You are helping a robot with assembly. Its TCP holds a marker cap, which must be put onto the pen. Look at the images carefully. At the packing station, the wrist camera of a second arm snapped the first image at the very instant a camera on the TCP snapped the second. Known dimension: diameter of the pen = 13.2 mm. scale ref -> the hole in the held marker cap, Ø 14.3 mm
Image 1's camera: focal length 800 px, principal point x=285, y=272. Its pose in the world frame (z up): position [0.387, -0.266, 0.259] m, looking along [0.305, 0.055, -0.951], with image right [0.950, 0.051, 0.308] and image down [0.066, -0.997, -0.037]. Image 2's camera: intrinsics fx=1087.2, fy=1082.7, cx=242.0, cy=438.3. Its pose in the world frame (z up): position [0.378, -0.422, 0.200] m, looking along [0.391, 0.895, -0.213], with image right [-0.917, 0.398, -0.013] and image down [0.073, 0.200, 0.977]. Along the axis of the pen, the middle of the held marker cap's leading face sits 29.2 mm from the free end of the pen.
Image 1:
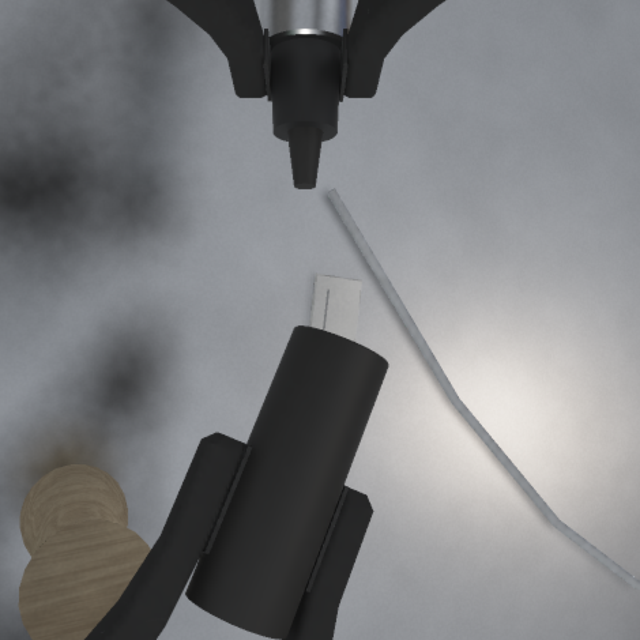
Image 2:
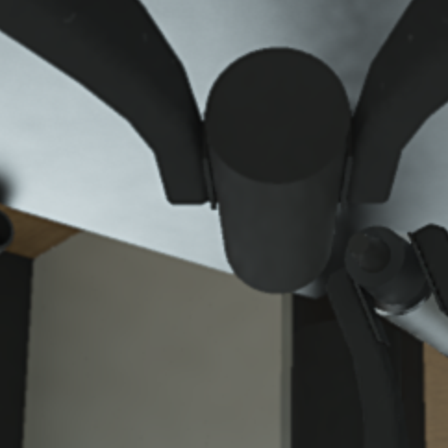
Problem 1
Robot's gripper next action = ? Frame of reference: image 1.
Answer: Tilt the marker cap's back end 21° right and 5° away from the camera, pivoting on its leading end. Move the marker cap 6.5 mm left and 4.1 mm away from the camera. Then push it straight on.
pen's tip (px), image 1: x=304, y=186
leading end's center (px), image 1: x=341, y=345
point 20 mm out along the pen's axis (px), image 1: x=304, y=295
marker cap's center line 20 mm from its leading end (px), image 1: x=297, y=457
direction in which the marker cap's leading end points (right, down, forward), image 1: [0.38, -0.90, 0.22]
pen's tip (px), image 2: x=358, y=243
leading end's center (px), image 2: x=277, y=242
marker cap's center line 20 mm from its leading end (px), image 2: x=277, y=196
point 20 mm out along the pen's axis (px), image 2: x=322, y=215
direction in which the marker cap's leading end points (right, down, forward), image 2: [0.03, 0.15, 0.99]
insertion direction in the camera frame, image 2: [0.40, 0.07, 0.92]
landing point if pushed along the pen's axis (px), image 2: x=335, y=279
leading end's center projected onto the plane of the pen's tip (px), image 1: x=341, y=179
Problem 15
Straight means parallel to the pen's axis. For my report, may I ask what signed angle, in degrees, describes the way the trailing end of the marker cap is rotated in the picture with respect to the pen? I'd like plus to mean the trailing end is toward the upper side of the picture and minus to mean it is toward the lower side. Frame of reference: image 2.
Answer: +4°
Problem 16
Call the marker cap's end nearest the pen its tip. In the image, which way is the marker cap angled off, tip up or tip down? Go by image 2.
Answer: Tip down
